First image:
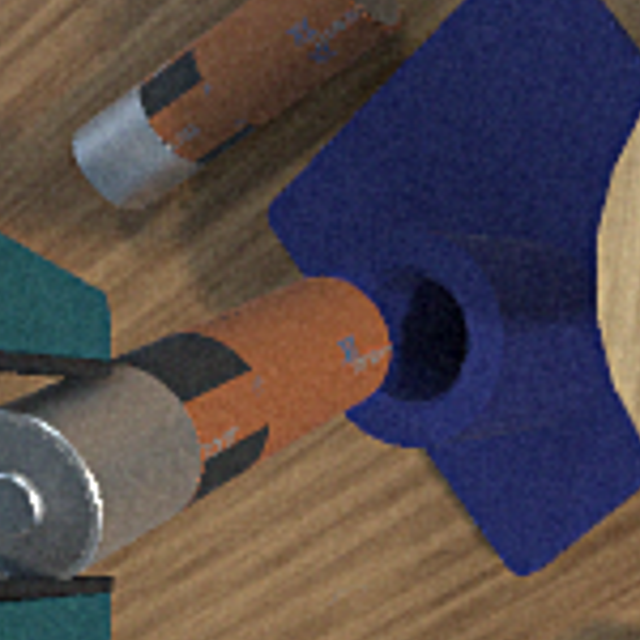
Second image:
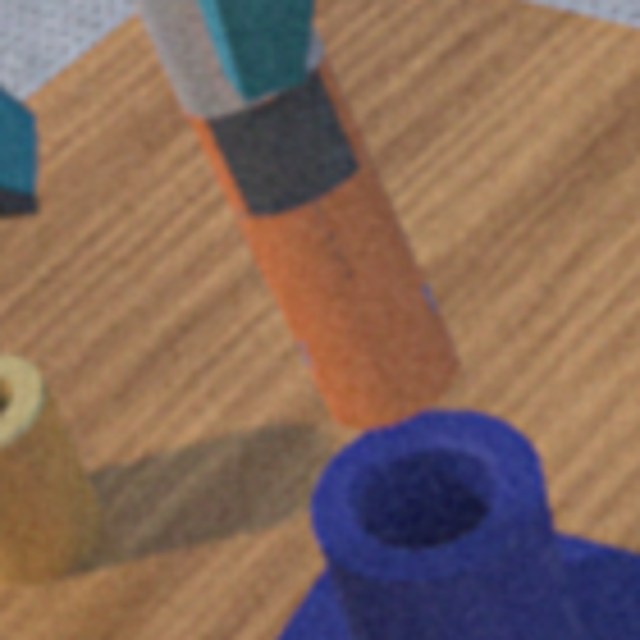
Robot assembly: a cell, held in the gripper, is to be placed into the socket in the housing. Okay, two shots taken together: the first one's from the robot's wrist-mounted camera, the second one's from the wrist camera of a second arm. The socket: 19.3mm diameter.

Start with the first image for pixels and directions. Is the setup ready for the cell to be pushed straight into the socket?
Not yet. Tilt the cell's back end 13° toward the top of the picture and 6° further from the camera, pivoting on its leading end. Then guide it straight in.
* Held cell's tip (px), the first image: [330, 341]
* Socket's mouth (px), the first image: [407, 338]
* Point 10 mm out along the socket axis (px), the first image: [369, 340]
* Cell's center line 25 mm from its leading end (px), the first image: [234, 390]
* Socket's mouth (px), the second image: [425, 491]
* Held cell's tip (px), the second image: [396, 386]
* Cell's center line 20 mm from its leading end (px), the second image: [337, 260]
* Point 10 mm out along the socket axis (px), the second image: [411, 439]
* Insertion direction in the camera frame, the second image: [0.08, 0.66, 0.74]
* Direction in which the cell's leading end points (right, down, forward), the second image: [0.28, 0.74, 0.61]
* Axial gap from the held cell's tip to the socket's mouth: 19.7 mm
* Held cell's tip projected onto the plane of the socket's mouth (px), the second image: [425, 491]
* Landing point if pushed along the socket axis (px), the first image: [407, 338]
